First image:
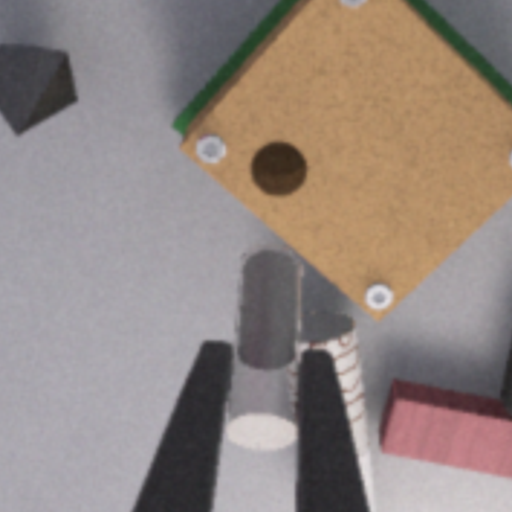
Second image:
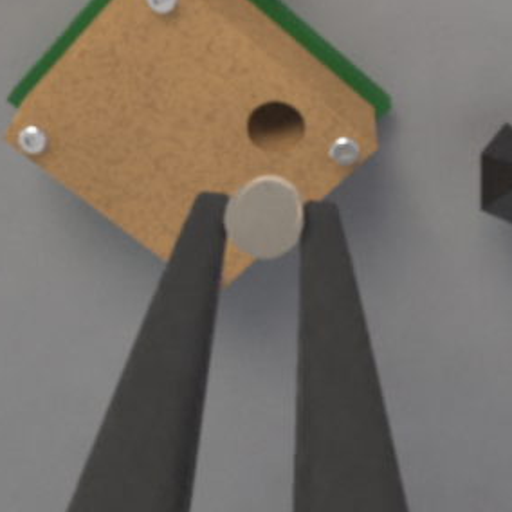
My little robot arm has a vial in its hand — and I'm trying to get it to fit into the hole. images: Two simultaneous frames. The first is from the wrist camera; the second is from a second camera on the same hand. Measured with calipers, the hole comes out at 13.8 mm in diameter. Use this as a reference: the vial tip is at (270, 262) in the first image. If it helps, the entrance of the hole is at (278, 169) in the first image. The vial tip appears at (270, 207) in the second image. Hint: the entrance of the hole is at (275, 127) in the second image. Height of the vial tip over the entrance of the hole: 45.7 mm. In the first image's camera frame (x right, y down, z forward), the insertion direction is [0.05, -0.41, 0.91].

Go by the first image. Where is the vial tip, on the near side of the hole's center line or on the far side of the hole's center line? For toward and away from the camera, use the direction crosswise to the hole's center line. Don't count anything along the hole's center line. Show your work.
The first image: leading end at (270, 262), hole at (278, 169)
The second image: leading end at (270, 207), hole at (275, 127)
Let g be the gap along the axis, d the offset away from the first image's camera, and s the offset to the right in the first image
s ≈ 0.0 mm
In the first image it looks 18.7 mm out along the axis: 0.29 g + 0.96 d = 18.7
In the second image it looks 15.7 mm out along the axis: 0.45 g - 0.89 d - 0.01 s = 15.7
Solving: g = 46.0 mm, d = 5.6 mm
Answer: Far side
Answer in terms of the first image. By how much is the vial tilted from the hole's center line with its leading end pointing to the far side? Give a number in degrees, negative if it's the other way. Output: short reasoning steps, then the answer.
If it were straight, the vial would be seen about 22° from end-on
It's seen about 50° from end-on
Its rear end leans 50 - 22 = 28° to the far side, so its leading end points to the near side
Answer: -28
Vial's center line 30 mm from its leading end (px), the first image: (264, 388)
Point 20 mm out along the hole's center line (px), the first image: (276, 195)
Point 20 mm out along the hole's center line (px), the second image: (272, 169)
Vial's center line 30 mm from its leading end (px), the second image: (265, 216)
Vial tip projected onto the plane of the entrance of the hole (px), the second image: (277, 106)
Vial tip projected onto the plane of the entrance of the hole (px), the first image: (276, 192)
